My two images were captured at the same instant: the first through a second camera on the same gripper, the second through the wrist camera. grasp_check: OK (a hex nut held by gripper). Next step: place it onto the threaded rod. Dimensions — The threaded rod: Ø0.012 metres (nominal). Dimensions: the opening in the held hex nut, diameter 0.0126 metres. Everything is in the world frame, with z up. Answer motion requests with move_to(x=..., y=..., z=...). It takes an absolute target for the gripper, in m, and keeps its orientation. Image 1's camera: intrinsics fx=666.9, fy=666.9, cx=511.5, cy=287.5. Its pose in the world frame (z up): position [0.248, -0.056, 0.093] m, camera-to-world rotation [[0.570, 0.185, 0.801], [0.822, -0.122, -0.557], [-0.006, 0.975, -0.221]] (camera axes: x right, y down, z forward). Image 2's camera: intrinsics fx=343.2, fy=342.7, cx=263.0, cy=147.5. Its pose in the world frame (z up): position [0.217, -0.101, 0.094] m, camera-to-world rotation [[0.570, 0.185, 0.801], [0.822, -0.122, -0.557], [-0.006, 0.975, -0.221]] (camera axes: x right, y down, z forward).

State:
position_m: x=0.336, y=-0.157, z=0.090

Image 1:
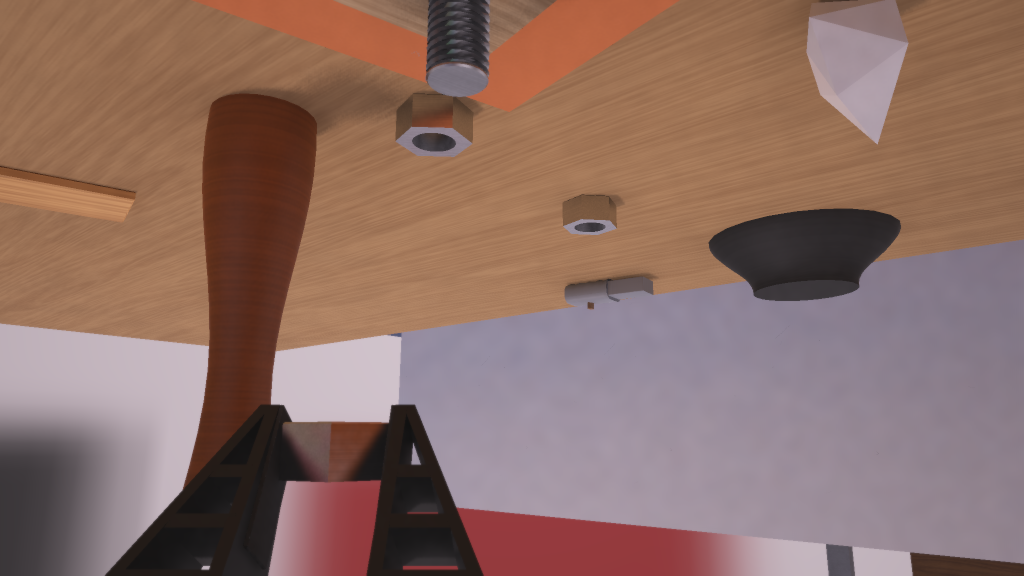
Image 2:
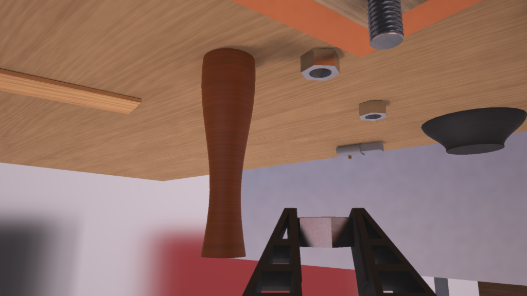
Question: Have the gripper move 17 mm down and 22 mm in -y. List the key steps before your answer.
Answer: Now at x=0.336, y=-0.157, z=0.090
Move by x=0.000, y=-0.022, z=-0.017
x: 0.336 + 0.000 = 0.336
y: -0.157 - 0.022 = -0.179
z: 0.090 - 0.017 = 0.073
Final answer: move_to(x=0.336, y=-0.179, z=0.073)
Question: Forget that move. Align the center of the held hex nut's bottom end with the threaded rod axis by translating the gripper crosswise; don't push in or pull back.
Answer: move_to(x=0.334, y=-0.129, z=0.090)
